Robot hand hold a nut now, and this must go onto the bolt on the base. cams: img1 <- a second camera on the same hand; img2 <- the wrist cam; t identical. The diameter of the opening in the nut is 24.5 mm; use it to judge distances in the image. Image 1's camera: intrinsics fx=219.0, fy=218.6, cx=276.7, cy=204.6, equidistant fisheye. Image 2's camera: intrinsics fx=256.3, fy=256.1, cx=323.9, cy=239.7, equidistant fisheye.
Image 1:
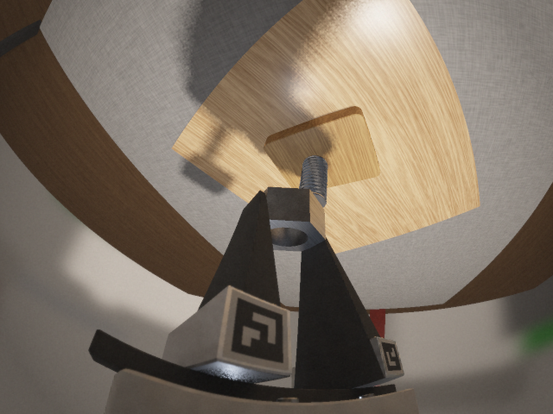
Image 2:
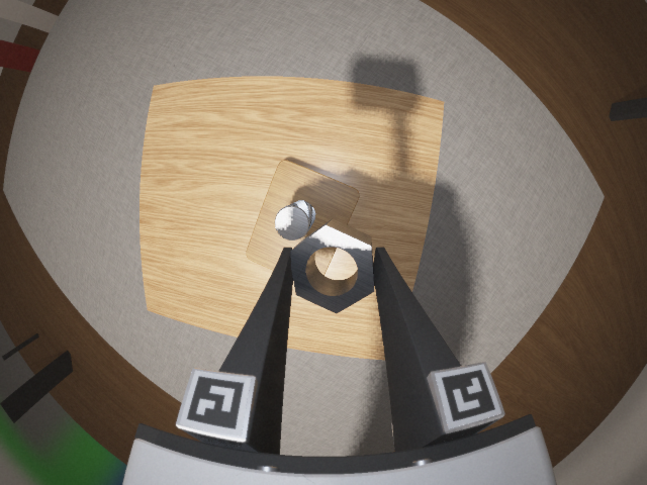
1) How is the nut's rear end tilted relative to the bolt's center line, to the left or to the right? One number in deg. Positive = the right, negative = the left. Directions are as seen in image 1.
6
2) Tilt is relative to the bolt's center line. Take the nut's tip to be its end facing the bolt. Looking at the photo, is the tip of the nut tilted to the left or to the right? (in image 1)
To the left.
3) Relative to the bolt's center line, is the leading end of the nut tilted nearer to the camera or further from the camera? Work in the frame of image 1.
Nearer
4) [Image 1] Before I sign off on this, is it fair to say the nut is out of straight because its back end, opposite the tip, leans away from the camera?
Yes
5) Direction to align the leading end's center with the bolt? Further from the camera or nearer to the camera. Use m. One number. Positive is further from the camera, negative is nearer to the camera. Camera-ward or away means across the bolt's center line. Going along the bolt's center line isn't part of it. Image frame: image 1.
0.0296
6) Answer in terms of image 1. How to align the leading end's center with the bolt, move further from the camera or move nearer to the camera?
Further
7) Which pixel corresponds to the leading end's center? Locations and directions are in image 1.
(288, 207)
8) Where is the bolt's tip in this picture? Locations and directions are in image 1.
(311, 202)
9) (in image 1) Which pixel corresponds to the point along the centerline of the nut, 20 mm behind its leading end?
(286, 237)
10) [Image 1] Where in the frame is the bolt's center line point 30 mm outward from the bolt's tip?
(307, 235)
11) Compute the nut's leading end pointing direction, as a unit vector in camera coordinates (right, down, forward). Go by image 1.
[0.08, -0.83, 0.56]
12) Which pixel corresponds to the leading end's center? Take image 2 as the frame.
(337, 259)
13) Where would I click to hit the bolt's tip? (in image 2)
(291, 223)
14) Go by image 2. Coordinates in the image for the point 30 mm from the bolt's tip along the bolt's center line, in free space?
(281, 232)
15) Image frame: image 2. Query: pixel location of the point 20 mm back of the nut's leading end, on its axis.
(331, 272)
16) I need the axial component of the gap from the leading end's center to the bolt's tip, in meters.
0.0297 m
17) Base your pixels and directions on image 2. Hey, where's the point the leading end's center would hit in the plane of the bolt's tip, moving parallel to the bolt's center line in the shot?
(337, 245)
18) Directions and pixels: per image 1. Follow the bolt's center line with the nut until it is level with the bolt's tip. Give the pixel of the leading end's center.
(294, 173)
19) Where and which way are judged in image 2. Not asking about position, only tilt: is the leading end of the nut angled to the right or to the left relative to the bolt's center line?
Right
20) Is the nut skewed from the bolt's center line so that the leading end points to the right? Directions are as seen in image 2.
Yes
